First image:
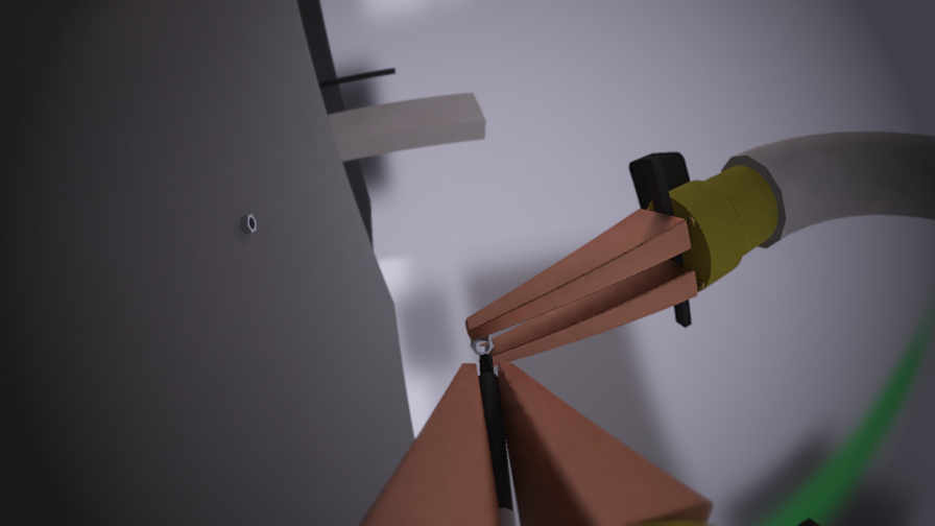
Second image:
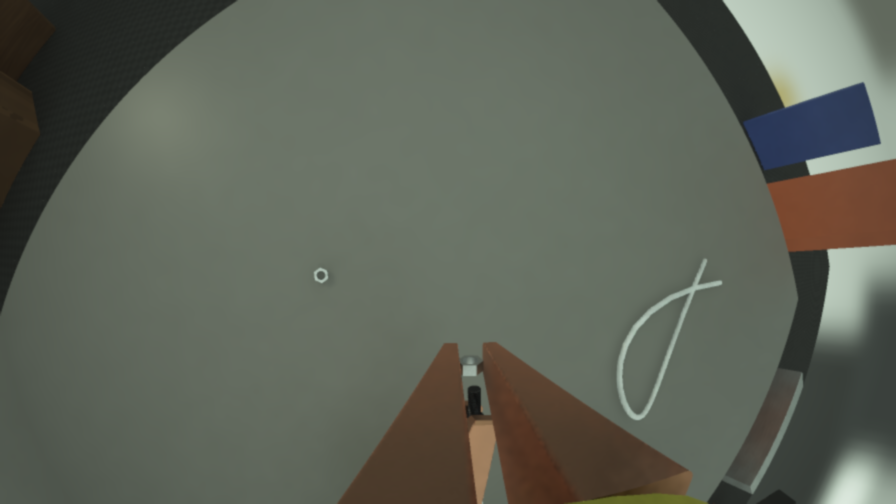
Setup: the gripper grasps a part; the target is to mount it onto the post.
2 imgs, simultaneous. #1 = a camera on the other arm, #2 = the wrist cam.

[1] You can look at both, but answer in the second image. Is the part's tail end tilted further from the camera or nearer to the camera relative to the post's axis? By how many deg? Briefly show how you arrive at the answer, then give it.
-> If it were straight, the part would be seen about 61° from end-on
It's seen about 61° from end-on
Its tail end leans 61 - 61 = 0°
=> 0°
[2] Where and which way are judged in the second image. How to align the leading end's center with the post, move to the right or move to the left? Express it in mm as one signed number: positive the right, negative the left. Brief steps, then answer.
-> Leading end at [470, 370], post at [474, 388]
Gap along the axis ≈ 8.7 mm
Pushed straight on, it lands at [470, 387]
Its miss has a component of 3.3 px to the left
Scale that way ≈ 2.31 px/mm
Offset = 3.3 / 2.31 = 1.4 mm
=> 1.4
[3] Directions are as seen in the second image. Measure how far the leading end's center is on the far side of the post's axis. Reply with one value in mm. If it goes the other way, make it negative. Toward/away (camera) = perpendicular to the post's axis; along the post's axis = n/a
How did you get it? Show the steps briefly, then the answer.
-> The second image: leading end at [470, 370], post at [474, 388]
The first image: leading end at [482, 346], post at [485, 359]
Let g be the gap along the axis, d the offset away from the second image's camera, and s the offset to the right in the second image
s ≈ -1.4 mm
In the second image it looks 7.6 mm out along the axis: 0.85 g + 0.53 d = 7.6
In the first image it looks -1.0 mm across the axis (right is positive): -0.93 d + 0.36 s = -1.0
Solving: g = 8.6 mm, d = 0.5 mm
=> 0.5
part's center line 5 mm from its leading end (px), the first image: [482, 340]
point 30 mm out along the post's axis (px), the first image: [483, 325]
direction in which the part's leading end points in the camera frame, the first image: [0.00, 0.33, -0.94]
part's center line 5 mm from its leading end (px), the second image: [470, 360]
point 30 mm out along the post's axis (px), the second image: [473, 324]
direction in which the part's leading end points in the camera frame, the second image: [0.04, 0.99, 0.14]
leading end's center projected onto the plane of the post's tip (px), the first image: [483, 357]
